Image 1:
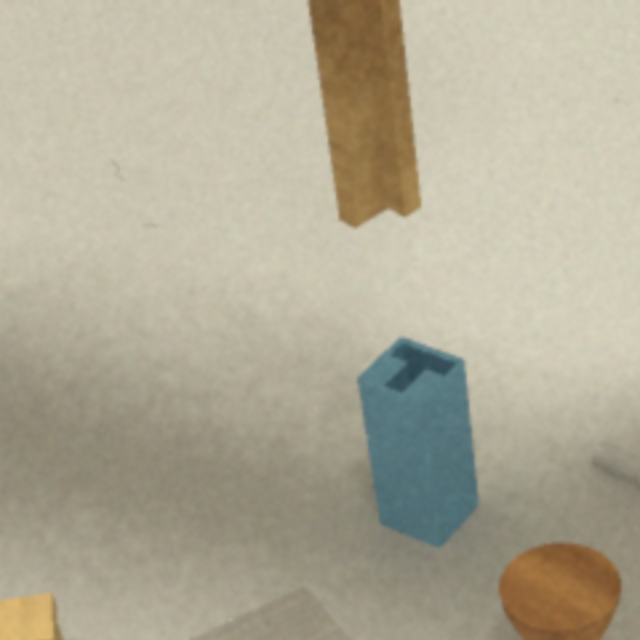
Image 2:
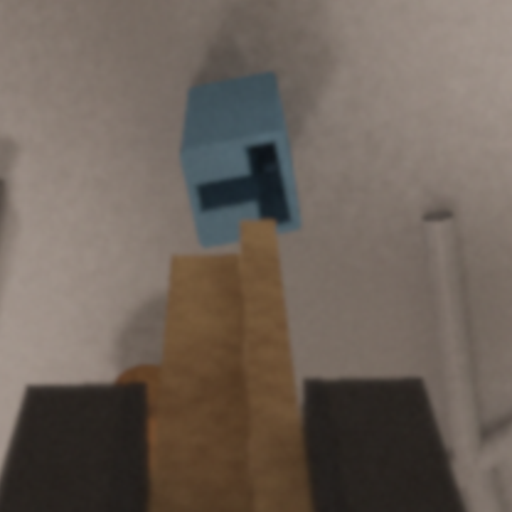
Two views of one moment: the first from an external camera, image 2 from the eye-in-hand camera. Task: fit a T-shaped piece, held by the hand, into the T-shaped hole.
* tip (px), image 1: (372, 209)
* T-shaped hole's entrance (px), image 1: (411, 369)
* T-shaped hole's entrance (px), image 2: (241, 190)
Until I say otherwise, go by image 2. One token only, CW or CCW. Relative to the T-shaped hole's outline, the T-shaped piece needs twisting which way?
CCW
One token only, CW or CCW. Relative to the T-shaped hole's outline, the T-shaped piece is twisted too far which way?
CW
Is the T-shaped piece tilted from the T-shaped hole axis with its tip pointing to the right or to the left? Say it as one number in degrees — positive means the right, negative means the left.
-0.6
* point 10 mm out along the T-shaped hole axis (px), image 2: (241, 211)
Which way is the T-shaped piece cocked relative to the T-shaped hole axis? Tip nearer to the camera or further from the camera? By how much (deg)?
0.1° further
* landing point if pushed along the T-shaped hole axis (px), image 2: (224, 176)
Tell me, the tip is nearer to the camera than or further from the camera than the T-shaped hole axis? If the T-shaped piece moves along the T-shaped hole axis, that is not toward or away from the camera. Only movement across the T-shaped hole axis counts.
nearer
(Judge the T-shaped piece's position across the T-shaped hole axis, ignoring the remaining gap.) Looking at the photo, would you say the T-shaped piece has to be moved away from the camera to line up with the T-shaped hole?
Yes
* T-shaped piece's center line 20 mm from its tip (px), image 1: (360, 118)
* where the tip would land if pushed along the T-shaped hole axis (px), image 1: (394, 371)
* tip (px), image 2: (223, 269)
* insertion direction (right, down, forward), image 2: [-0.02, -0.30, 0.95]
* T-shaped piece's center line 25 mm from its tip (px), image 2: (224, 350)
